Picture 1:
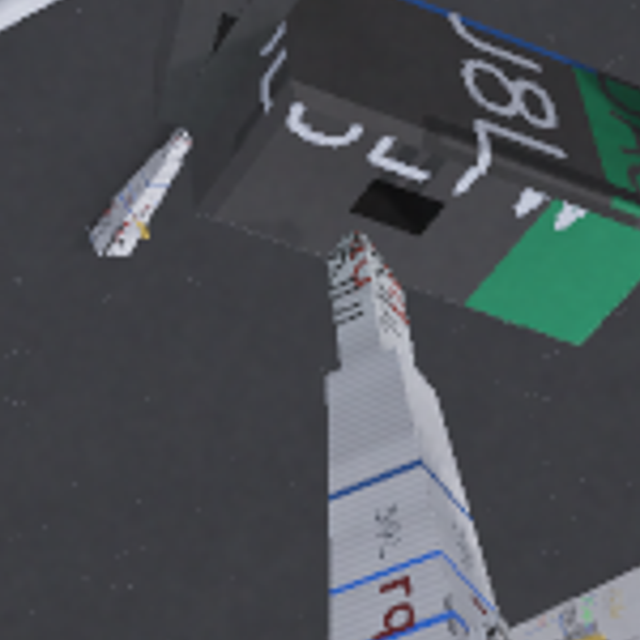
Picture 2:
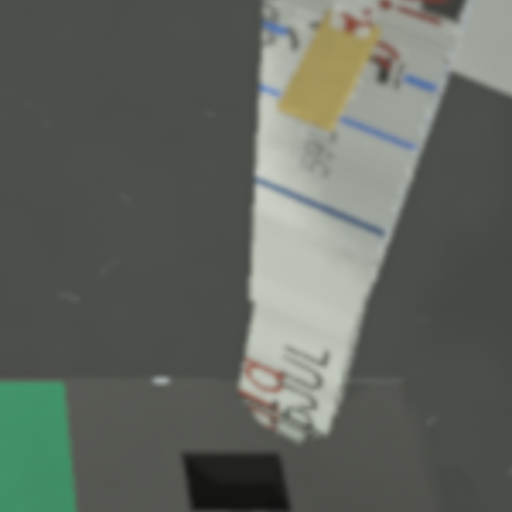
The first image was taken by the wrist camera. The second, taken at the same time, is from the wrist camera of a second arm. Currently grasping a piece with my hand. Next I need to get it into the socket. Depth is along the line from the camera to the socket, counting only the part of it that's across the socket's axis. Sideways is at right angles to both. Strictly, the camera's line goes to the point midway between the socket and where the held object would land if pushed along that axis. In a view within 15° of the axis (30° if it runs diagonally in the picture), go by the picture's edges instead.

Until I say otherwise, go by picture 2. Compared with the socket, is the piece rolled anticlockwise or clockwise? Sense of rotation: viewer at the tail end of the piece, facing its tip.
Clockwise

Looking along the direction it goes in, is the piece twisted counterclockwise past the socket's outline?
No.
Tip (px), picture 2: [284, 424]
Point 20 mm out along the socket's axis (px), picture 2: [278, 255]
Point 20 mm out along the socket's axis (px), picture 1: [438, 437]
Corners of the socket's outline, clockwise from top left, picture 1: [374, 177], [447, 203], [419, 237], [348, 211]
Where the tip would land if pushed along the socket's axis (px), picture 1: [354, 208]
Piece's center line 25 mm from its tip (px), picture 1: [407, 553]
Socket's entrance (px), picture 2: [235, 481]
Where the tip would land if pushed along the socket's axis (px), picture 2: [277, 459]
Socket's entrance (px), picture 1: [397, 207]

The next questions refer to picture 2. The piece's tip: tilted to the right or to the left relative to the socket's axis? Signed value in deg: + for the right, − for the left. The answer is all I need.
0
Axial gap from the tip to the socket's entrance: 3.4 mm

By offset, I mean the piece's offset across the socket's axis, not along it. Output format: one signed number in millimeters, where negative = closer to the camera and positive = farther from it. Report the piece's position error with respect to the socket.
2.2

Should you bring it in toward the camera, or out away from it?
In toward the camera
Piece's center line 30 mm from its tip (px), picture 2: [363, 48]
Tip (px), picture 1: [359, 243]
